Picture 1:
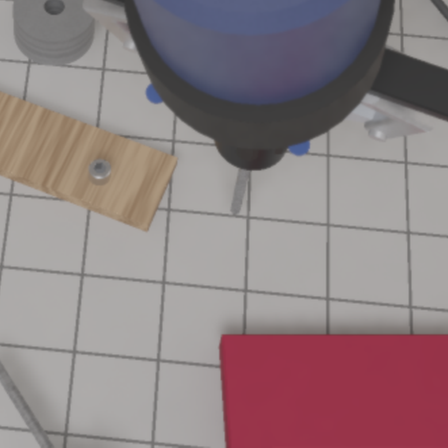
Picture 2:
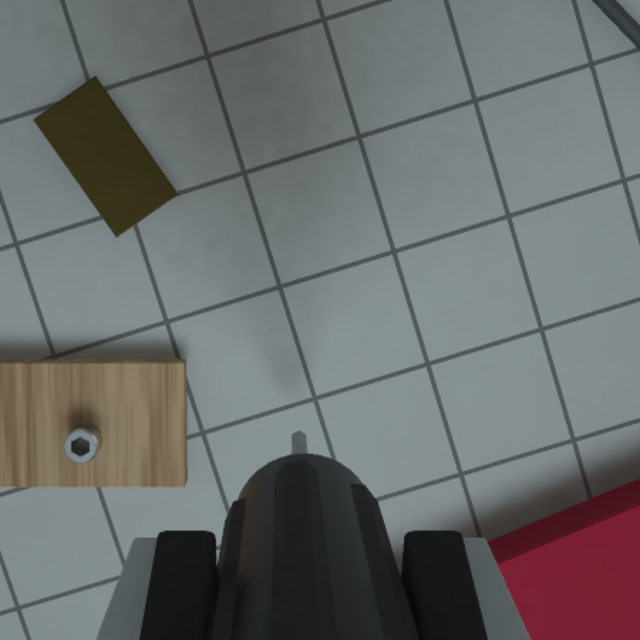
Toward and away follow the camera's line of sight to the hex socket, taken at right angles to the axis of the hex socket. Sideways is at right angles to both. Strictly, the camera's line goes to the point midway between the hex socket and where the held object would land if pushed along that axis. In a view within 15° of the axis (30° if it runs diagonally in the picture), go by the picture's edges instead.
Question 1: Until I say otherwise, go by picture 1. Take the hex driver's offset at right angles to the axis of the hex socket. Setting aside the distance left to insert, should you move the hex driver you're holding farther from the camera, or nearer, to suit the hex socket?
Farther
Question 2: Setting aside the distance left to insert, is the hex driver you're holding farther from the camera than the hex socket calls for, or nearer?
Nearer
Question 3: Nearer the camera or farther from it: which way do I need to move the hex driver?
Farther from it.
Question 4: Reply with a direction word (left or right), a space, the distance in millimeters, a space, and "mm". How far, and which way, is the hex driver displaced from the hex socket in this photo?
right 42.0 mm
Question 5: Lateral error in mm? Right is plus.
42.0 mm
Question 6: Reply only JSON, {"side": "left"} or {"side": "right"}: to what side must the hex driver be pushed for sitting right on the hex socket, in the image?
{"side": "left"}
